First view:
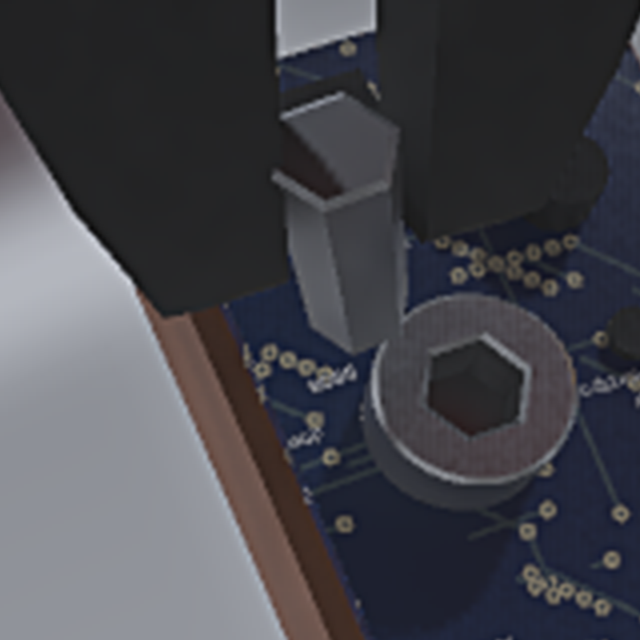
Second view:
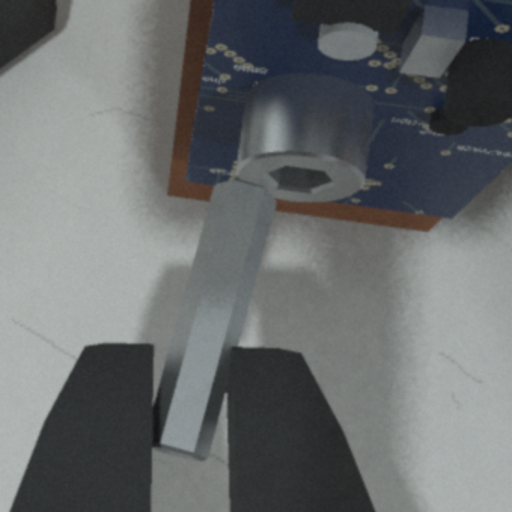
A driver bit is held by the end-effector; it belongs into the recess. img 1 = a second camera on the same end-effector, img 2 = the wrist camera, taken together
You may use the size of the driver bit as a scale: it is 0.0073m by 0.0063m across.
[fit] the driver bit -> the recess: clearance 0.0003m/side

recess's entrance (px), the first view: (476,386)
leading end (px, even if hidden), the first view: (359,309)
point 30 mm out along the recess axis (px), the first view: (558,242)
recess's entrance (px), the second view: (299,180)
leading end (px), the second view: (246,190)
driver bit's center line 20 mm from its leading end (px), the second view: (200,359)
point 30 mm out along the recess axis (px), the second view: (268,424)
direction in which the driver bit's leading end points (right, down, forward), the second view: [0.27, -0.96, 0.12]
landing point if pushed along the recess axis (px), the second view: (251,149)
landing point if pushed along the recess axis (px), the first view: (354,330)
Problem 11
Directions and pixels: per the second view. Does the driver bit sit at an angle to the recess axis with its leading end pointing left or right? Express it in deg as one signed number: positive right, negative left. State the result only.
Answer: 7
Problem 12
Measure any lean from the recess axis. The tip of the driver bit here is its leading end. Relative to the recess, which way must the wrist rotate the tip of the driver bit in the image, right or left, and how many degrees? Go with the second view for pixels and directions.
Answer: Left, 7 degrees
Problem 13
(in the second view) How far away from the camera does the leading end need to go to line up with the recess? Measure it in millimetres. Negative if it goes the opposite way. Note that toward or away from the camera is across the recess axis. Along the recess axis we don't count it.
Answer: 8
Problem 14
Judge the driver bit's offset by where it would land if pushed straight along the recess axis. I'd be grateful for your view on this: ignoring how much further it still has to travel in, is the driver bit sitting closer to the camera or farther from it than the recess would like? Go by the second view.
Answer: closer
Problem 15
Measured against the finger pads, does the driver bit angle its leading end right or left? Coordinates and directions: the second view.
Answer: right
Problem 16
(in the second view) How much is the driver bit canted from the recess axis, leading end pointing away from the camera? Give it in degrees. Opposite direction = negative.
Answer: 1
